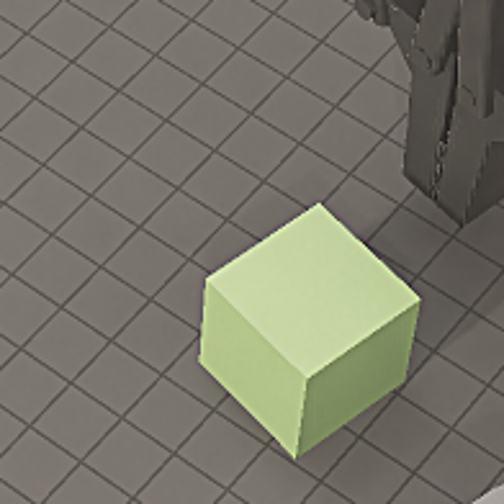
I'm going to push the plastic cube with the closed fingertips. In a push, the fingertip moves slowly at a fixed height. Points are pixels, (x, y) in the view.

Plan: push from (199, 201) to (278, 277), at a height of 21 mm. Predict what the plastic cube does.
It slides along with almost no turn.
